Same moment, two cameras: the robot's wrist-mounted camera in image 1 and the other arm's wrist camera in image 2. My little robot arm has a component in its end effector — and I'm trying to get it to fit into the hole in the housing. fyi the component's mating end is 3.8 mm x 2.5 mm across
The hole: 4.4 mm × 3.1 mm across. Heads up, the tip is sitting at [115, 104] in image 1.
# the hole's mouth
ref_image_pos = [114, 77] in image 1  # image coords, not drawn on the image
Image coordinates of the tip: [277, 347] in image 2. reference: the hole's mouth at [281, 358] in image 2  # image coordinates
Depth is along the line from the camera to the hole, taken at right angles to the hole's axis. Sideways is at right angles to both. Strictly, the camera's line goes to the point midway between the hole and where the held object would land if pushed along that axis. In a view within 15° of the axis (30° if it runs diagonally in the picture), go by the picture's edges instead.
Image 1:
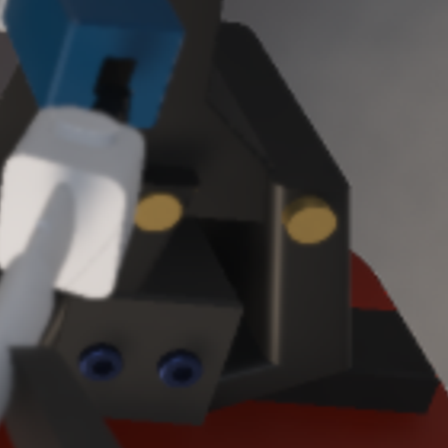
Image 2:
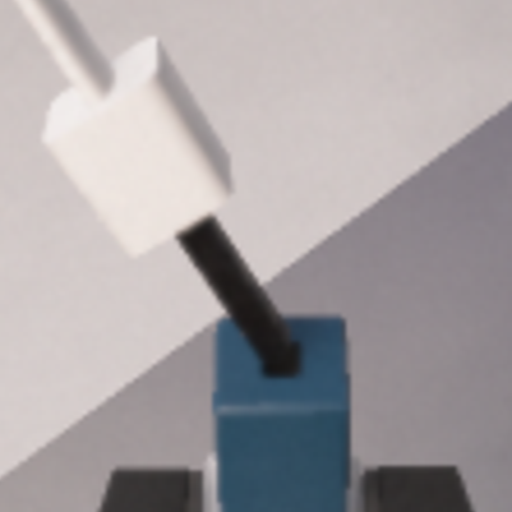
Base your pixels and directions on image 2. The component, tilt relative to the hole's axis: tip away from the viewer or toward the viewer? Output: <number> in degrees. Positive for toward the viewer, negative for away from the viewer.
10

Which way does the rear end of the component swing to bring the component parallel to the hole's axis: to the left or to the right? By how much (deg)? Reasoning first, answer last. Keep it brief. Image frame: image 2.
Tip at [277, 347]
20 mm back along its center line: [128, 128]
If it were straight, that would be at [273, 106]
The difference has a component of 148.5 px to the left
At about 14.97 px/mm, that's 148.5 / 14.97 = 9.9 mm
Its rear end leans asin(9.9 / 20) = 30° that way, so its tip points to the right
So: 30 deg right

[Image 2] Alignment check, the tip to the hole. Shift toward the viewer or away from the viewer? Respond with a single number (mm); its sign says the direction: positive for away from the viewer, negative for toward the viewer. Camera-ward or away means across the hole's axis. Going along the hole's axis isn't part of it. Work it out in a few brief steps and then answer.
Image 2: tip at [277, 347], hole at [281, 358]
Image 1: tip at [115, 104], hole at [114, 77]
Let g be the gap along the axis, d the offset away from image 2's camera, and s the offset to the right in image 2
s ≈ -0.3 mm
In image 2 it looks 0.8 mm out along the axis: 0.78 g + 0.62 d = 0.8
In image 1 it looks 2.1 mm out along the axis: 0.67 g - 0.62 d + 0.41 s = 2.1
Solving: g = 2.1 mm, d = -1.3 mm
So: 1.3
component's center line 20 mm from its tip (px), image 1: [67, 207]
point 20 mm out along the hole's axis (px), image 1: [194, 238]
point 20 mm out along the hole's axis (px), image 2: [277, 124]
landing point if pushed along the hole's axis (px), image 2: [277, 370]
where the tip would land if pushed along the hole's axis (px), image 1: [107, 88]
